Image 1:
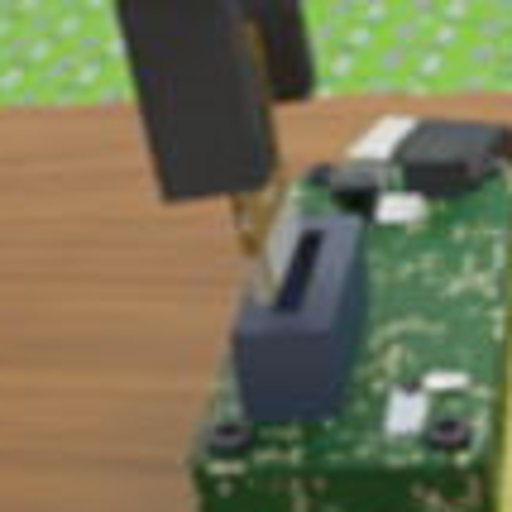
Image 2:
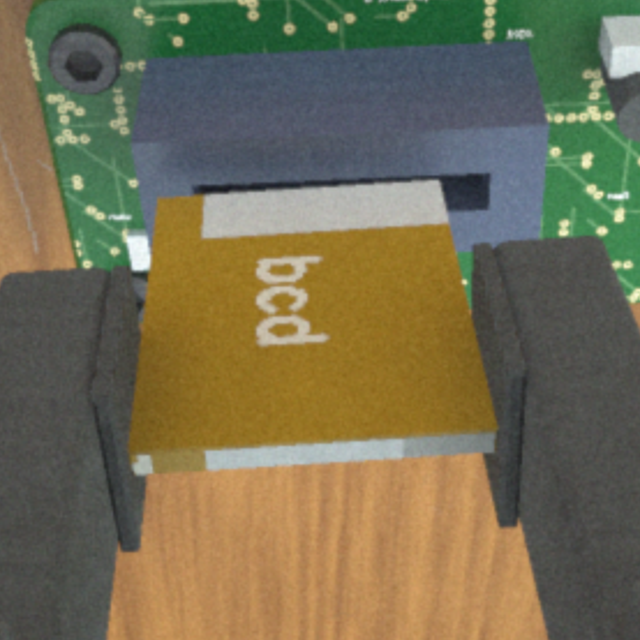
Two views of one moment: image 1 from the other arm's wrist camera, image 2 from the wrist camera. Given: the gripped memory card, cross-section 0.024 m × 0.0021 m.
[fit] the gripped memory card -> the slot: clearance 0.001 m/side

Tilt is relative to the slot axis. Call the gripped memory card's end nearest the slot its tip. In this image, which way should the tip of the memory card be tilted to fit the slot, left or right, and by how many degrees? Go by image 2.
Right, 2 degrees

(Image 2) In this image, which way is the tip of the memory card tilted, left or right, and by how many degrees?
Left, 2 degrees

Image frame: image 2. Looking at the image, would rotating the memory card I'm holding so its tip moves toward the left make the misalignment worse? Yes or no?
Yes

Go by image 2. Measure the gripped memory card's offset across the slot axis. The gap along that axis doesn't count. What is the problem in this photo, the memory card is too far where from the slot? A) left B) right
A

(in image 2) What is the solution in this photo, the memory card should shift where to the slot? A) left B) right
B

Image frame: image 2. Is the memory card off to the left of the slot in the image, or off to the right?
It's off to the left.

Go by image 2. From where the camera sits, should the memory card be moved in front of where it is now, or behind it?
behind

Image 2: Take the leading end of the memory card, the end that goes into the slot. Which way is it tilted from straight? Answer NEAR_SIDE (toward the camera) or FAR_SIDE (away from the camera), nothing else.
FAR_SIDE
